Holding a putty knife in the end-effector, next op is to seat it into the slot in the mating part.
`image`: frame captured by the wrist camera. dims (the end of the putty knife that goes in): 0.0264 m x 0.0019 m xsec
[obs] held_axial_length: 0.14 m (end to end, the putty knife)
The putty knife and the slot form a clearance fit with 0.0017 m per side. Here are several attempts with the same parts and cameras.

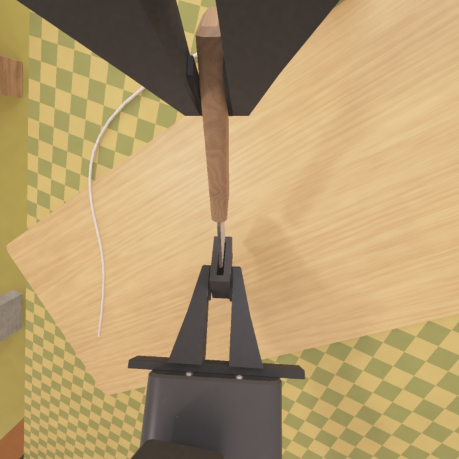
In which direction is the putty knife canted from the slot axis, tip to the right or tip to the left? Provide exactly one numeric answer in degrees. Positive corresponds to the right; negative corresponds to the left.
-1
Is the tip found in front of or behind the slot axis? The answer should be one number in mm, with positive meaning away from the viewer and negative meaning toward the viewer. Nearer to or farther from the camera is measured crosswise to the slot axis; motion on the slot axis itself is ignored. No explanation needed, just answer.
-6.1
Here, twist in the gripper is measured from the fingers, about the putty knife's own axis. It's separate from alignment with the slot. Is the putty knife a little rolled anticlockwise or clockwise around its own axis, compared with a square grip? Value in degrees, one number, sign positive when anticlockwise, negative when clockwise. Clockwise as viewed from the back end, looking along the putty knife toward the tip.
0
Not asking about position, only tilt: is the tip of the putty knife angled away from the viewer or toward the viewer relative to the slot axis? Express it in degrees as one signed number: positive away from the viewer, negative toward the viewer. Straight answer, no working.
-3
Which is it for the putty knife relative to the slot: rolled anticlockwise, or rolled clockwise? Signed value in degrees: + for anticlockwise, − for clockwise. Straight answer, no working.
0
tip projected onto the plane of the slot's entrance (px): (223, 264)
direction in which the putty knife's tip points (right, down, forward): [0.00, 0.61, 0.79]

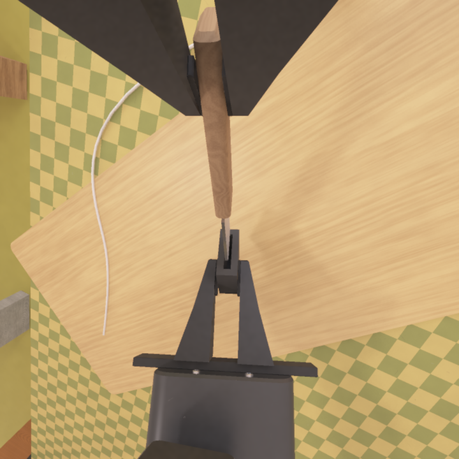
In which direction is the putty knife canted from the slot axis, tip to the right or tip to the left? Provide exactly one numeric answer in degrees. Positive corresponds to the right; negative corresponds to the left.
0
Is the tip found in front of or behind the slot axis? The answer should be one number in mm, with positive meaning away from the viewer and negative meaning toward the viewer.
0.0
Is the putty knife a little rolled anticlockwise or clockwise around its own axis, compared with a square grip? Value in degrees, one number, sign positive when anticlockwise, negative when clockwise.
0
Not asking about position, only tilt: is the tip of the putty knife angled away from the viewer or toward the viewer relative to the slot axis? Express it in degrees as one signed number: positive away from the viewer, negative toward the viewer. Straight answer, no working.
0
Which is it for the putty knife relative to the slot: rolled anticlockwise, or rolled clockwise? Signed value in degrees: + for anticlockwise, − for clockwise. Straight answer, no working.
0
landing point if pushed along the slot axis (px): (228, 250)
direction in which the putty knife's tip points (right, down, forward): [0.04, 0.57, 0.82]

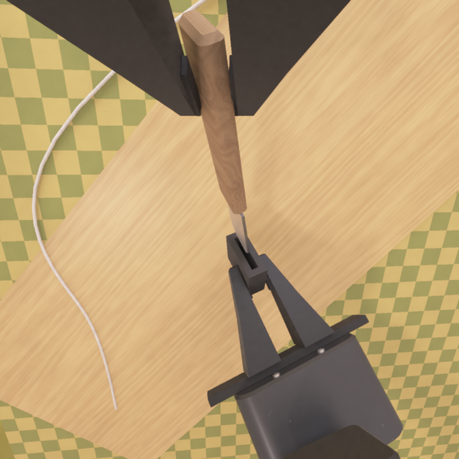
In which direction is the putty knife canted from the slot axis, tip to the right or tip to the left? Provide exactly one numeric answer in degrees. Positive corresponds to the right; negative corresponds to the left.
5
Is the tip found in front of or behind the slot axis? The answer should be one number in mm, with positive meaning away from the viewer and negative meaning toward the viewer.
5.6
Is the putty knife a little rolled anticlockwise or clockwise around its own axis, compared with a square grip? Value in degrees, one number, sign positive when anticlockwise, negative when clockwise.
27
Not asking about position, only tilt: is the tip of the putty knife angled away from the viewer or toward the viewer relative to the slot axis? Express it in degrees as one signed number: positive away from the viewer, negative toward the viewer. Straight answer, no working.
3
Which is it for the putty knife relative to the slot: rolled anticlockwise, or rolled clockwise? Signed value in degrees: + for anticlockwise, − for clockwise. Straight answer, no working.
-1
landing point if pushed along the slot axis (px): (241, 245)
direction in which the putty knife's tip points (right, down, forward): [0.13, 0.53, 0.84]

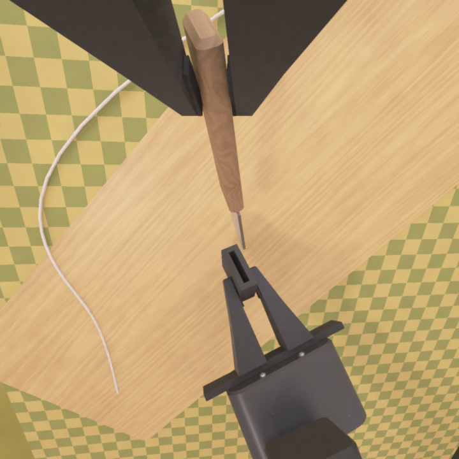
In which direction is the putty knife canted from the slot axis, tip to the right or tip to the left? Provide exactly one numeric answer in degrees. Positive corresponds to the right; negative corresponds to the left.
7
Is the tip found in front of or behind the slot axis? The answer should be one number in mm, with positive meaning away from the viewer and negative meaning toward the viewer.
9.5
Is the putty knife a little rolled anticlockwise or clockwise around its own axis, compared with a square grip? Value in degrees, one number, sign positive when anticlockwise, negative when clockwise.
20
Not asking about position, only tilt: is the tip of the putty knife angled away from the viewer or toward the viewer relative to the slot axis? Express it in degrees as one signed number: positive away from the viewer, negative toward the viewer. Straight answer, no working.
1
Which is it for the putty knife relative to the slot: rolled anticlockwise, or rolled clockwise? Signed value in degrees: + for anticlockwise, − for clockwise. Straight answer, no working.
-7
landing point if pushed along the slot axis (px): (238, 255)
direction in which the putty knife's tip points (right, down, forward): [0.12, 0.50, 0.86]
